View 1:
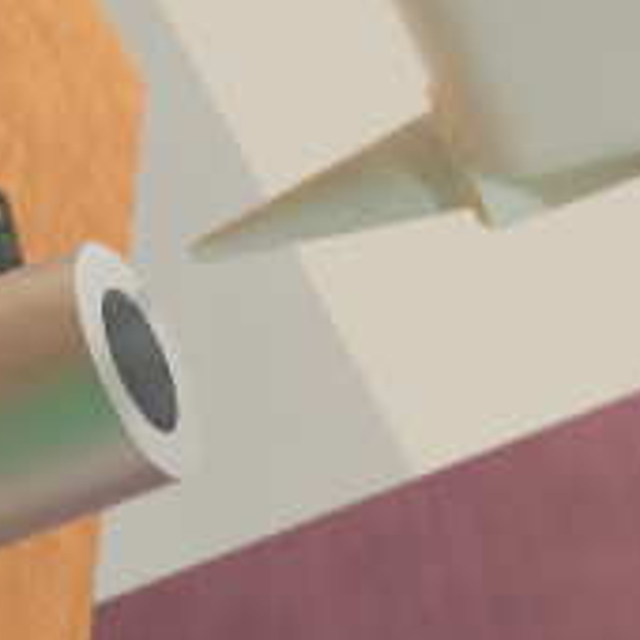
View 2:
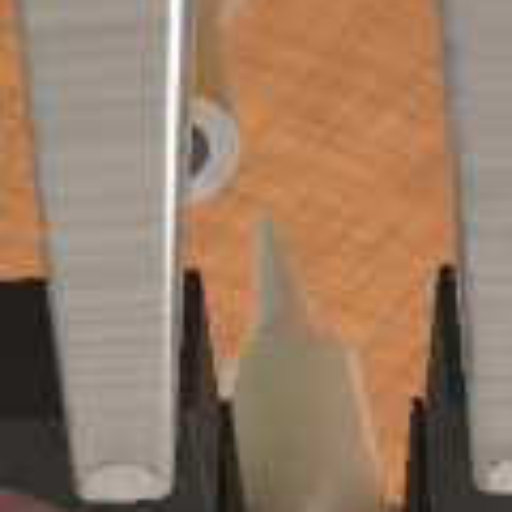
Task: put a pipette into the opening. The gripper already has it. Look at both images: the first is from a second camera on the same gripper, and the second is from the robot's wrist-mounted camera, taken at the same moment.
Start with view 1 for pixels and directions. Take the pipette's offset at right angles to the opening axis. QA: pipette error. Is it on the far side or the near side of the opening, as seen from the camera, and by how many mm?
Far side, 12.6 mm

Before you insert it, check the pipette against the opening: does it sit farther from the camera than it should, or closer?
Farther

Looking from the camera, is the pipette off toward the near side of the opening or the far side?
Far side

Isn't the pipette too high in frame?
Yes
